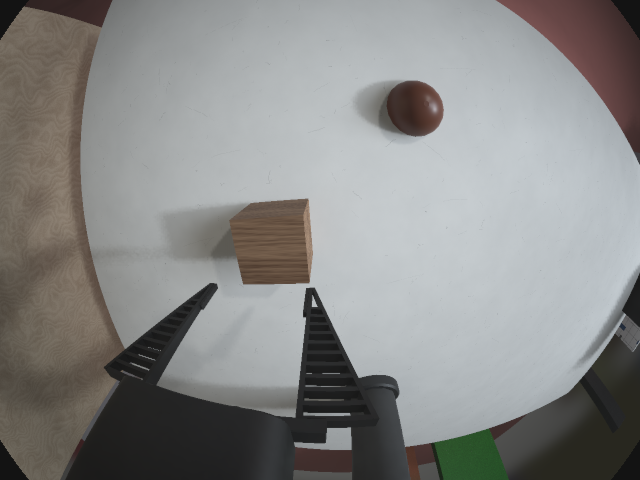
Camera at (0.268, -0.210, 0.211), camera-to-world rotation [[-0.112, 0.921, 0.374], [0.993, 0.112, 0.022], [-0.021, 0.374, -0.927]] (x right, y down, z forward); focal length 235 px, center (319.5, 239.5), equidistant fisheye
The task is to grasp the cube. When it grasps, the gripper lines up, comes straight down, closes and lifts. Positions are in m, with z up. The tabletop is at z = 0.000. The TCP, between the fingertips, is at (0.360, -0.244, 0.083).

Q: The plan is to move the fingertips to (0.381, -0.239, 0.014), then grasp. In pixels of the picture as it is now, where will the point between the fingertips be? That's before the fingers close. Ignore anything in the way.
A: (281, 267)

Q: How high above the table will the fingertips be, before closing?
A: 0.014 m

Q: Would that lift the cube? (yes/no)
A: no
